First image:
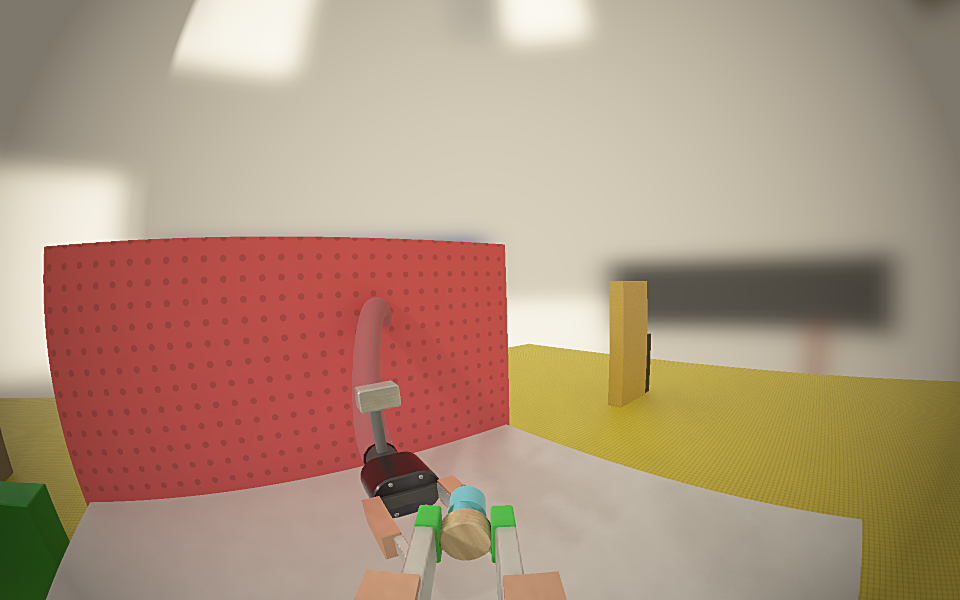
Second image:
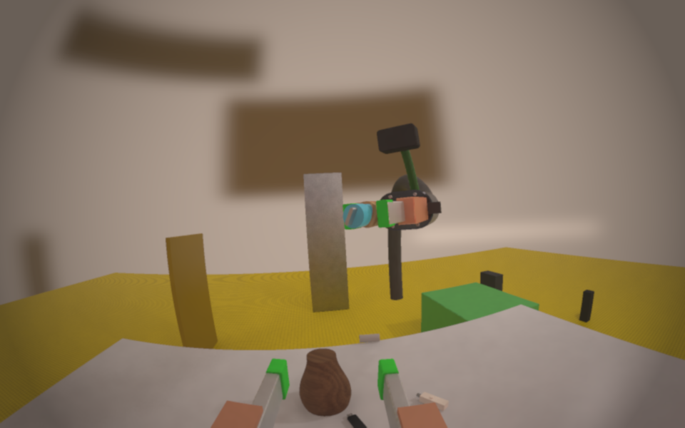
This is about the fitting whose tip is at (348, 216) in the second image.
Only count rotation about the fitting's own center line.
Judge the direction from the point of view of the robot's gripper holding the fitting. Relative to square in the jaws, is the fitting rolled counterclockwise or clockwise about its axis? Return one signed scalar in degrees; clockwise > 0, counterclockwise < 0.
-28
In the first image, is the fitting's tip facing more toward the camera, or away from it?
away
